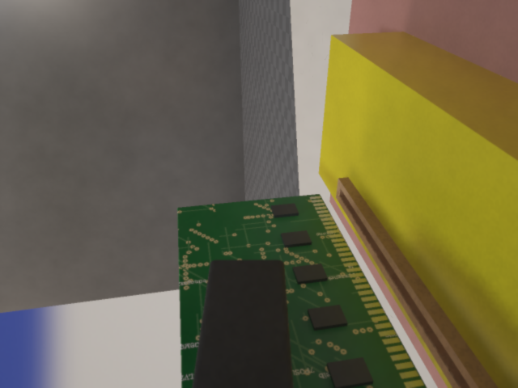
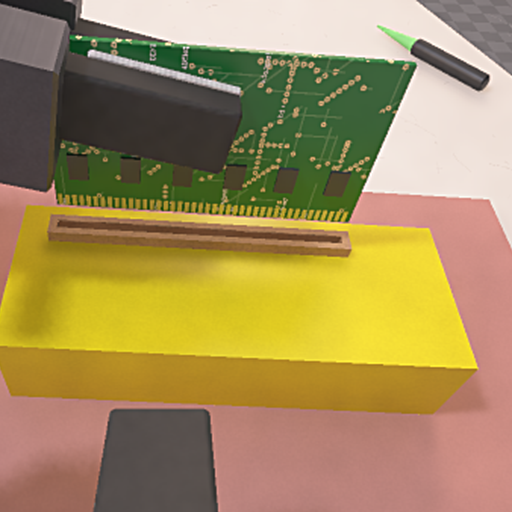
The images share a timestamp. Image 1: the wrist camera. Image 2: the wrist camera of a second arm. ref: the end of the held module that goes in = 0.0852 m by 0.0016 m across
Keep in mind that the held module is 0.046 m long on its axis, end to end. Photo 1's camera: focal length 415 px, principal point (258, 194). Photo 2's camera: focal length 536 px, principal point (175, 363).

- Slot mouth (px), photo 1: (399, 285)
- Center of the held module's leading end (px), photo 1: (371, 289)
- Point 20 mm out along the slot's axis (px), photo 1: (320, 296)
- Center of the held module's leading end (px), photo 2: (204, 212)
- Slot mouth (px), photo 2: (201, 231)
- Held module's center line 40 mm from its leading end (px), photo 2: (223, 76)
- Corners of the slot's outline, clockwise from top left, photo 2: (61, 220), (338, 236), (339, 242), (59, 226)
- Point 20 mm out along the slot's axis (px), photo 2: (208, 176)
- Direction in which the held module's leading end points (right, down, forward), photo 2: [-0.06, 0.55, 0.84]
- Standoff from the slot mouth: 7.0 mm
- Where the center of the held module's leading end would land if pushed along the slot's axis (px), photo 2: (202, 230)
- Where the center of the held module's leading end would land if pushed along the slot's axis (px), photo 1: (398, 285)

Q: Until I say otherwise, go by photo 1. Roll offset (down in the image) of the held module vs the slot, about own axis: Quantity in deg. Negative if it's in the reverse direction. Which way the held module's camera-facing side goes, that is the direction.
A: 0
